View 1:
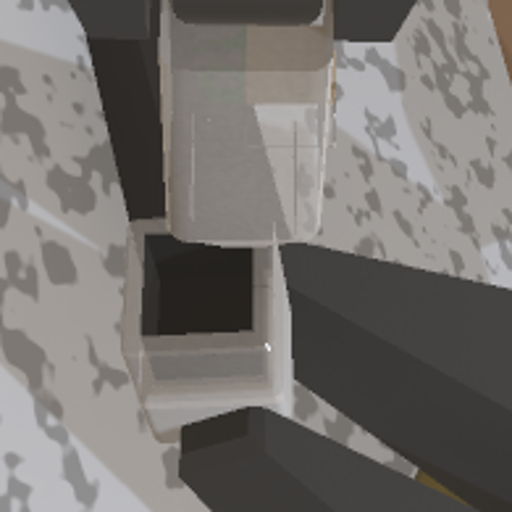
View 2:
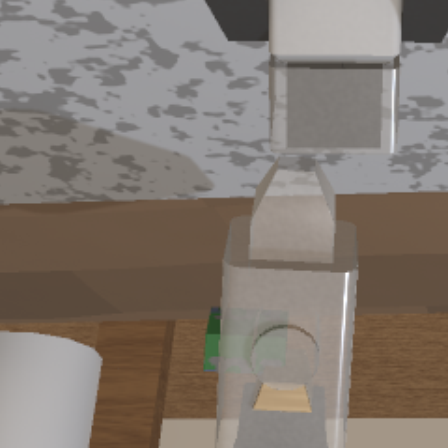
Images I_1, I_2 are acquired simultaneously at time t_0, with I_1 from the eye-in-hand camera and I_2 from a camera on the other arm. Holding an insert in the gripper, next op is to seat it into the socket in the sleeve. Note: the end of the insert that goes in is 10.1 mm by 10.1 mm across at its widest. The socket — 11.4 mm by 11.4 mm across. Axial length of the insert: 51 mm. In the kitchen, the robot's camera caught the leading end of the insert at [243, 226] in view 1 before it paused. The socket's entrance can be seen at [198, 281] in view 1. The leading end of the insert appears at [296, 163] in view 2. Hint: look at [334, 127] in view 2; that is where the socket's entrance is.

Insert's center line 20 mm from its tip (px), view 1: [245, 112]
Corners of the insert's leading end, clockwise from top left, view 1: [221, 207], [265, 208], [265, 246], [220, 246]
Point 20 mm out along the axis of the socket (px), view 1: [170, 181]
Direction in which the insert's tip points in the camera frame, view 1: [-0.03, 0.67, 0.74]
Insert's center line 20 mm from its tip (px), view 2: [288, 313]
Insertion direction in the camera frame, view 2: [0.02, -0.95, -0.32]
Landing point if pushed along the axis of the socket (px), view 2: [296, 144]
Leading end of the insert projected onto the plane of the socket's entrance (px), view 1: [245, 239]

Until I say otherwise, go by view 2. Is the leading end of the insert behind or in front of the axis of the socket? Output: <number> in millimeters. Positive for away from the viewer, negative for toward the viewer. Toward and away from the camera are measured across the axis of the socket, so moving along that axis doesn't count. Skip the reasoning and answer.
-4.8

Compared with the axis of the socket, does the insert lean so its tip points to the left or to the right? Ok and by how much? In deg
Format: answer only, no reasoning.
3 deg right

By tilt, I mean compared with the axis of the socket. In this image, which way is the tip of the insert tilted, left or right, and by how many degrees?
Right, 3 degrees

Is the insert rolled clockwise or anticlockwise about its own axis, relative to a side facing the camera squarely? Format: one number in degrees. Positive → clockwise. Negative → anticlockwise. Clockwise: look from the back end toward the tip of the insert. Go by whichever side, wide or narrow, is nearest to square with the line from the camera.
-1

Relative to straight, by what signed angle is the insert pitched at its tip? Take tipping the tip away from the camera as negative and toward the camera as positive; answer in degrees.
-7°

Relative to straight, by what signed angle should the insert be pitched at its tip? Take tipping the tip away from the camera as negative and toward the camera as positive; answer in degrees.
+7°

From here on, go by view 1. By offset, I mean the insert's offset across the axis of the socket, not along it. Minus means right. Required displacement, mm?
5.8 mm

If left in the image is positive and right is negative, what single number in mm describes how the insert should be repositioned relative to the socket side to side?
+5.8 mm
